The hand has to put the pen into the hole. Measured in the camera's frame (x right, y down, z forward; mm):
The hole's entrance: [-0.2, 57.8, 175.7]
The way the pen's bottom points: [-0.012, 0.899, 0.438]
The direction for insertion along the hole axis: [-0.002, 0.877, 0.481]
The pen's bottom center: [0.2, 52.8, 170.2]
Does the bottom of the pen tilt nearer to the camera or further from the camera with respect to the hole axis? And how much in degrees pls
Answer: 3° nearer

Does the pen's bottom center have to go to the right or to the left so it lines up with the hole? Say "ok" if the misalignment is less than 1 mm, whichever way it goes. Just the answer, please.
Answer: ok

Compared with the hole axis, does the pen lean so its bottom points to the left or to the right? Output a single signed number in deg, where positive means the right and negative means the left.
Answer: -1

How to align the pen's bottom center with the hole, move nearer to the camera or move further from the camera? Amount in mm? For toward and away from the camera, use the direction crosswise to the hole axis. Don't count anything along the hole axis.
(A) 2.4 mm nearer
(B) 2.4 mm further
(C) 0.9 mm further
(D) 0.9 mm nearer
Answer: B
